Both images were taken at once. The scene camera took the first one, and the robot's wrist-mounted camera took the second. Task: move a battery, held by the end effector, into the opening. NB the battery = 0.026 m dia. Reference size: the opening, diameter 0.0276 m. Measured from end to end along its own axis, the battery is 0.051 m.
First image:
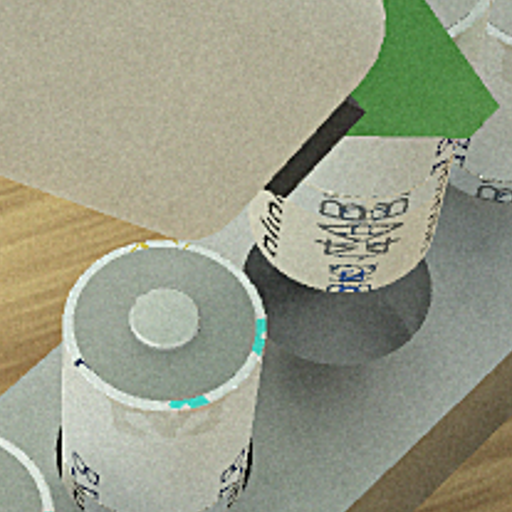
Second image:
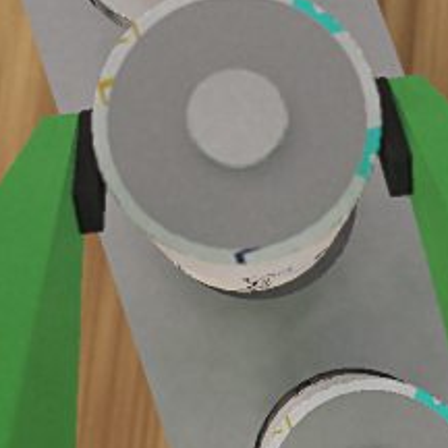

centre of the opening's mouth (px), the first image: (336, 284)
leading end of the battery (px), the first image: (341, 216)
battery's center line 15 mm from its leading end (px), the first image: (354, 148)
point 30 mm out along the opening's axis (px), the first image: (362, 154)
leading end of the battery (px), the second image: (245, 189)
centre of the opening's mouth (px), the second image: (258, 200)
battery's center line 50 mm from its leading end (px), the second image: (237, 119)
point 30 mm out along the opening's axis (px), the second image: (256, 169)
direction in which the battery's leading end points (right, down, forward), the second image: [-0.07, 0.18, 0.98]
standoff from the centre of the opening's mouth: 15 mm
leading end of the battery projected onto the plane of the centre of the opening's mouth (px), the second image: (247, 202)
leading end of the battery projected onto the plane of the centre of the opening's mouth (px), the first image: (329, 278)

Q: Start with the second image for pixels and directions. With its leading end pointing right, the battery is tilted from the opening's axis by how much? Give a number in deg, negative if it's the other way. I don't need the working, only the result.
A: 0

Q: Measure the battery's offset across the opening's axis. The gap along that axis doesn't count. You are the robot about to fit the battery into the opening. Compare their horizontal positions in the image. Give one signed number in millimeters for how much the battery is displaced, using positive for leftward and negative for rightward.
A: +1 mm

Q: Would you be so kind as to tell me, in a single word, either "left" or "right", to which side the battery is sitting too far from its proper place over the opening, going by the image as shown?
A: left

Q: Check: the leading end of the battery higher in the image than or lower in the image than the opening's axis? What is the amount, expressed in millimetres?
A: 0 mm
